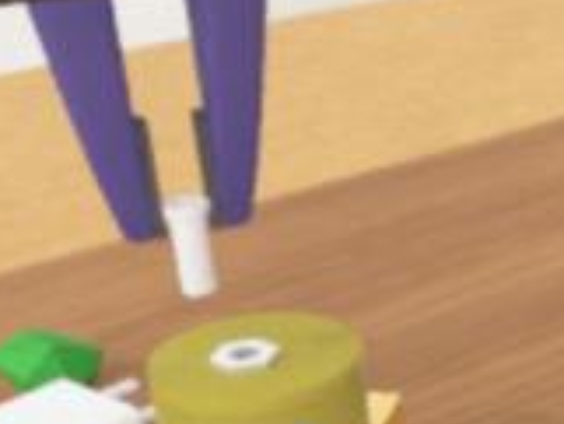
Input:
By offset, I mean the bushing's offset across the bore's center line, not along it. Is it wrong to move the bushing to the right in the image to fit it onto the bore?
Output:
No
